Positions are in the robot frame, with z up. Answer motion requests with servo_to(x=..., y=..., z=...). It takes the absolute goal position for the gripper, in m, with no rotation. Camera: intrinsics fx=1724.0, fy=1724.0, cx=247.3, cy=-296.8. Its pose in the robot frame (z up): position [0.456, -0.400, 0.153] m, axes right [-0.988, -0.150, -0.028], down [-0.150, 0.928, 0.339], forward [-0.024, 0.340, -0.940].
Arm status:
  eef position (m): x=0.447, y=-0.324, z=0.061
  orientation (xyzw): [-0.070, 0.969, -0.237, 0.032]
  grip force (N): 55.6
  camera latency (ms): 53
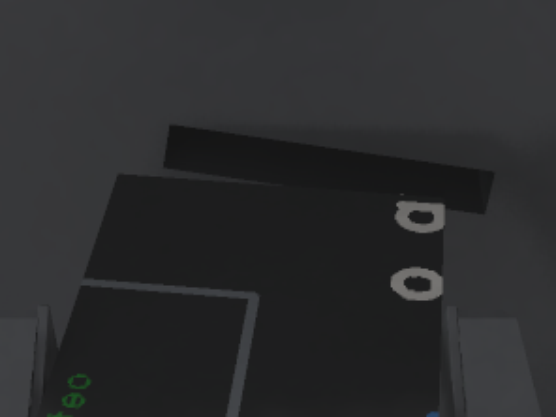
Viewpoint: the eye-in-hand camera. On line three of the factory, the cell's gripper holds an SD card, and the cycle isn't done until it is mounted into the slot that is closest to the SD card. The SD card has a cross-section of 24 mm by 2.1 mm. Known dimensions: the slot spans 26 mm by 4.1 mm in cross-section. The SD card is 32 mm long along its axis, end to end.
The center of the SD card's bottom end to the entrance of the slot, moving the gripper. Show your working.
Now at x=0.447, y=-0.324, z=0.061
Move by x=-0.004, y=0.004, z=-0.009
x: 0.447 - 0.004 = 0.443
y: -0.324 + 0.004 = -0.320
z: 0.061 - 0.009 = 0.052
Answer: servo_to(x=0.443, y=-0.320, z=0.052)
